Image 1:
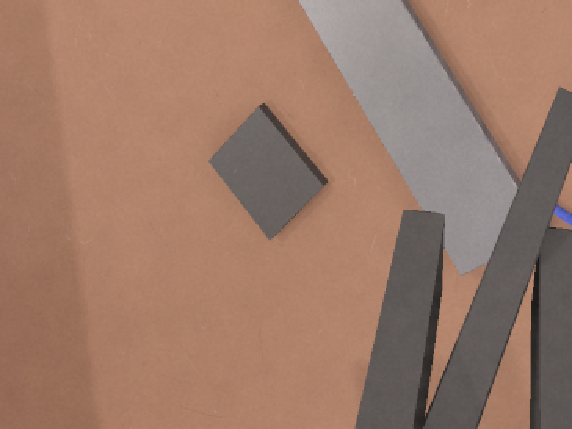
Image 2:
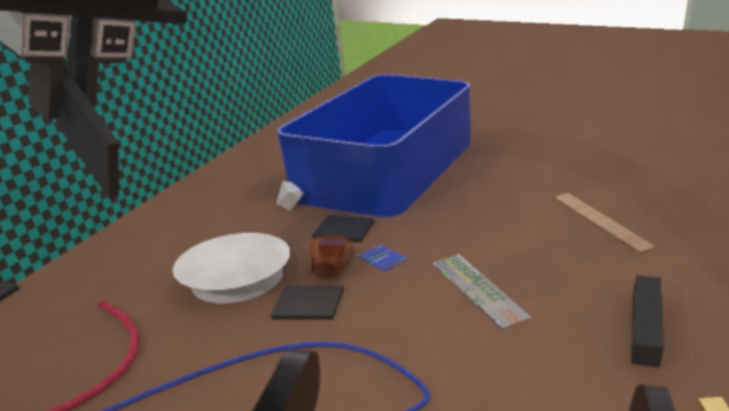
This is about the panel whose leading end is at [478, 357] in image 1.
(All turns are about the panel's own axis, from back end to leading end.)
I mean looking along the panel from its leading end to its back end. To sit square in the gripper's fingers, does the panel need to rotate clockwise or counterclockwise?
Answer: Clockwise

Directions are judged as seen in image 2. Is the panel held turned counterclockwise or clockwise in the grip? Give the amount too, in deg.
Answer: 19° counterclockwise

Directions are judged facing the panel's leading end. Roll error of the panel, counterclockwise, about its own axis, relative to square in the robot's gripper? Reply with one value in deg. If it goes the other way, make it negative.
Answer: 19

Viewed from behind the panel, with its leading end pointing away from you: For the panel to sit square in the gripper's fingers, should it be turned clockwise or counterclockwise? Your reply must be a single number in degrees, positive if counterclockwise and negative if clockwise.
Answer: 19
